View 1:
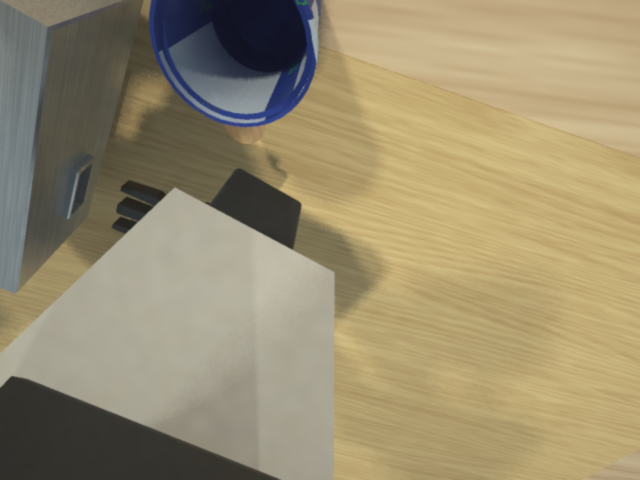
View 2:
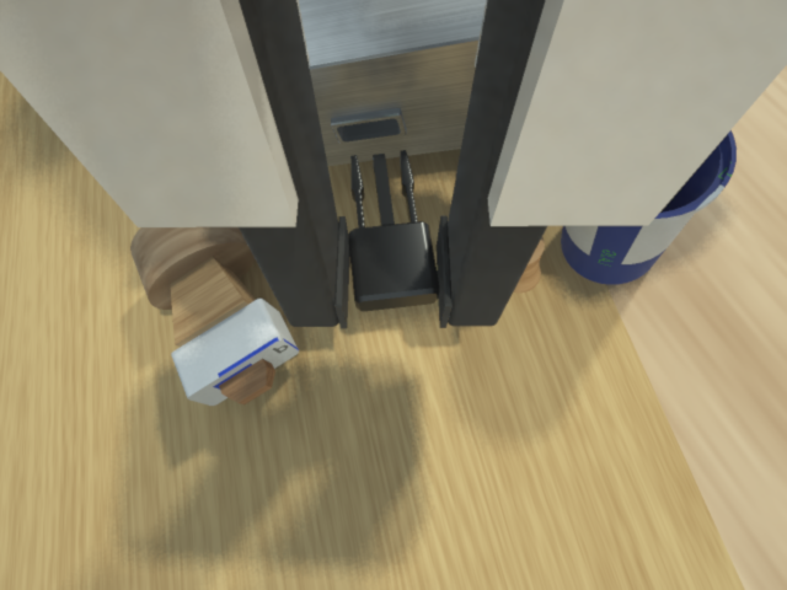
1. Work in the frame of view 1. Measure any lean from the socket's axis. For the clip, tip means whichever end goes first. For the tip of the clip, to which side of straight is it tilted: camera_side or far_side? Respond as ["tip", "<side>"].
["tip", "far_side"]
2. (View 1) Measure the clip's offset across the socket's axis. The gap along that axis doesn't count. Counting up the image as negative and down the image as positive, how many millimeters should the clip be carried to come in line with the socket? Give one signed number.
+1 mm
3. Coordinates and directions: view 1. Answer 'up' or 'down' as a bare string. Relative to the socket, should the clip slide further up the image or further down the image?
down
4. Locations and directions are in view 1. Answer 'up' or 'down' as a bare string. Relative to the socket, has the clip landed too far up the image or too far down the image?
up
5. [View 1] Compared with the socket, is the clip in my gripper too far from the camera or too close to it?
It's too close to the camera.
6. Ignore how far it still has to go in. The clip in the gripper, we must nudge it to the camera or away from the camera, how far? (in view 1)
Away from the camera, 4 mm.
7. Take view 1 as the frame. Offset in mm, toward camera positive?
4 mm
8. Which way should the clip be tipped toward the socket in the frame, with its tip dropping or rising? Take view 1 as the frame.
rising
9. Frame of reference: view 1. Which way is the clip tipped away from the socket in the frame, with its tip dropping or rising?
dropping
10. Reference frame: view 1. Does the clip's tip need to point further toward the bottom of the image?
No
